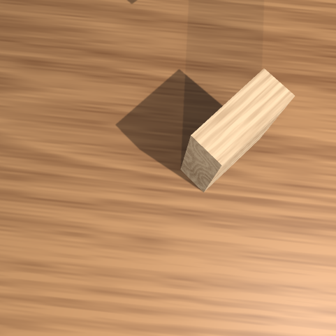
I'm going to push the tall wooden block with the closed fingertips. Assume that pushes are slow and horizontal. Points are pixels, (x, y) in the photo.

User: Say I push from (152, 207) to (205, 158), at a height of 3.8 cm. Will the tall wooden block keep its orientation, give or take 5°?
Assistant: Yes.
